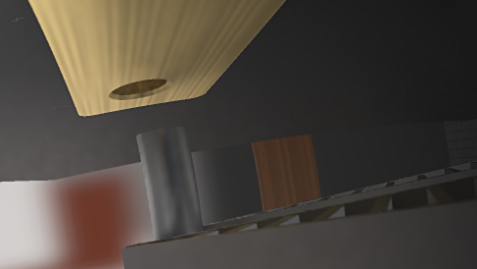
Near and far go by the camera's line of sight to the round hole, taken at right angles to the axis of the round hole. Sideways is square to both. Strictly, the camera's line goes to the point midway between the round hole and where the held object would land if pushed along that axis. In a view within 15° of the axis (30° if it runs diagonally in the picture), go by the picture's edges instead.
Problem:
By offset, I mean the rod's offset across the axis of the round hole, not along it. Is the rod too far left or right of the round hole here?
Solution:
right
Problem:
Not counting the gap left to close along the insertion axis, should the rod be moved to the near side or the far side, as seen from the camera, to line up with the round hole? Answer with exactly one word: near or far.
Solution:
near
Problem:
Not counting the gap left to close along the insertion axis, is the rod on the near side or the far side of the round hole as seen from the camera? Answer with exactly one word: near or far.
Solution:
far
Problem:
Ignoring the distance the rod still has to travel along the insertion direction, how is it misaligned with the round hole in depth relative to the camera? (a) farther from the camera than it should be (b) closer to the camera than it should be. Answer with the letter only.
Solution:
a
